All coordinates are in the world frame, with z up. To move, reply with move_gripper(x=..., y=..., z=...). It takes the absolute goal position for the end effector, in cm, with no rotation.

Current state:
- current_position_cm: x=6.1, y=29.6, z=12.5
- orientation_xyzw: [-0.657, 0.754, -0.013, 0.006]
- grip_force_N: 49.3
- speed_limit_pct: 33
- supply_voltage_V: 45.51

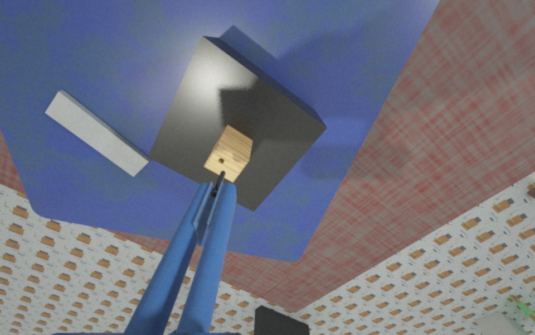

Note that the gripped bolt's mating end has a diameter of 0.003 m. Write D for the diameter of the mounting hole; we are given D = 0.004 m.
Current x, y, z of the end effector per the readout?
x=6.1, y=29.6, z=12.5

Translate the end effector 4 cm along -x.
move_gripper(x=2.1, y=29.6, z=12.5)

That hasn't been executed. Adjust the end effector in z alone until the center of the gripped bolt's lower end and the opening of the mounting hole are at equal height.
move_gripper(x=6.1, y=29.6, z=10.3)

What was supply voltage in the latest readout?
45.51 V
